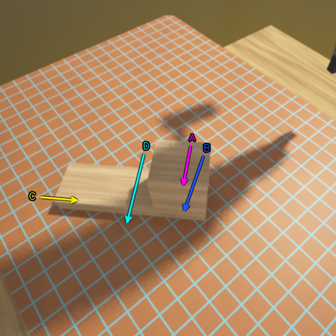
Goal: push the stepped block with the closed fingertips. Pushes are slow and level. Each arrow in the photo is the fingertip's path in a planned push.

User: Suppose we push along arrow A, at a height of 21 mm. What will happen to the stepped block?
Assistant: It slides, and turns clockwise by about 20° (seen from above).
